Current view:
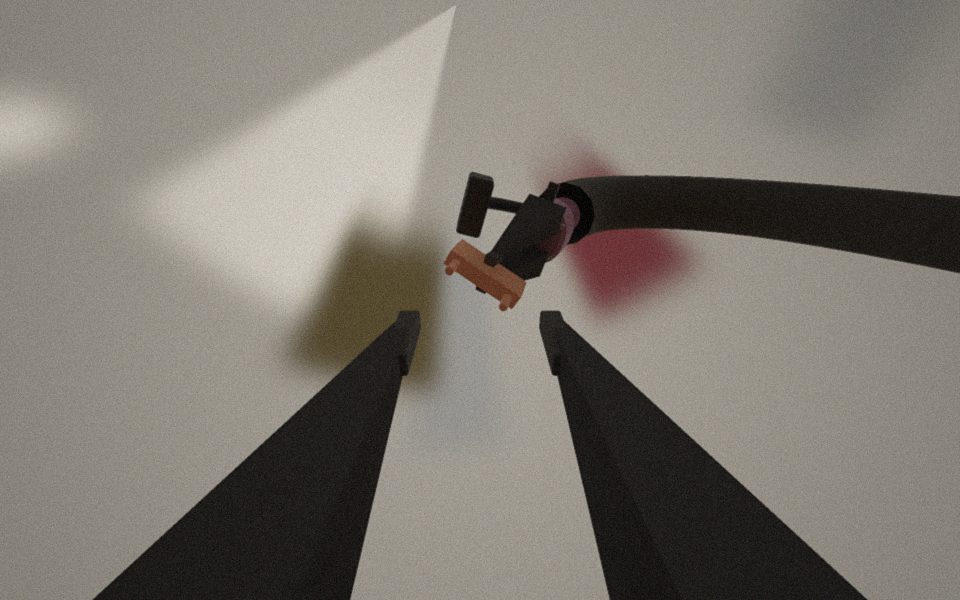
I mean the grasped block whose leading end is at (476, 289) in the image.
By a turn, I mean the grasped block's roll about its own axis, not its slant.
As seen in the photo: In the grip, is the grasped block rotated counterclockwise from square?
No

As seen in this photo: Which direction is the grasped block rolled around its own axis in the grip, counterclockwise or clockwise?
Clockwise

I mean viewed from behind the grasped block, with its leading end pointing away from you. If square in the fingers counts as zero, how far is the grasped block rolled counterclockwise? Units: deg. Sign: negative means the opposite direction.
15.3

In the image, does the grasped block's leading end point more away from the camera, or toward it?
Toward

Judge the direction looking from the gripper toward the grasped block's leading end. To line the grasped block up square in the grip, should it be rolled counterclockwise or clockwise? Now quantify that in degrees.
Clockwise, 15.3°
